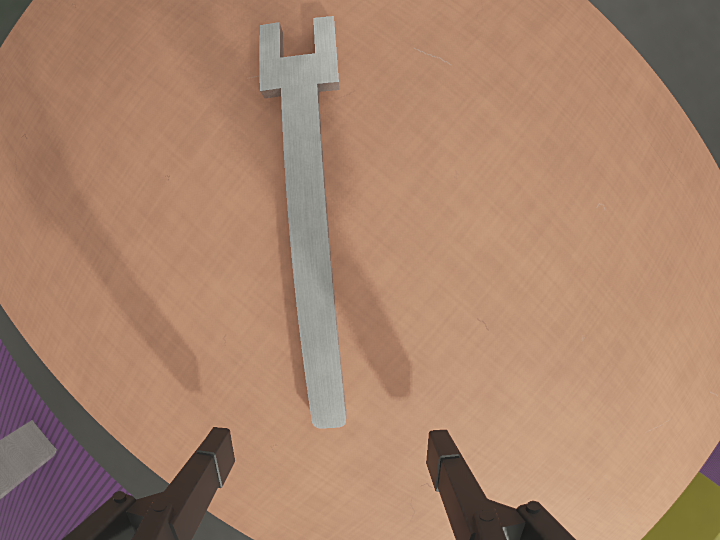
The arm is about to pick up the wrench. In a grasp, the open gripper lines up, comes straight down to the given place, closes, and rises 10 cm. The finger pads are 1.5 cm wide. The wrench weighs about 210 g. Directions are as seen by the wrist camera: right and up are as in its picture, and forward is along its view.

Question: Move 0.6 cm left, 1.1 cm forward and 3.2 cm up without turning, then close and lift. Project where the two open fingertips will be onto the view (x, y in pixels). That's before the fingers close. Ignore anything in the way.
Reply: [221, 366] and [411, 368]

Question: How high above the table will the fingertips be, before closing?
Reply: 0.5 cm

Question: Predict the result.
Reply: It's held firmly, and lifts cleanly.
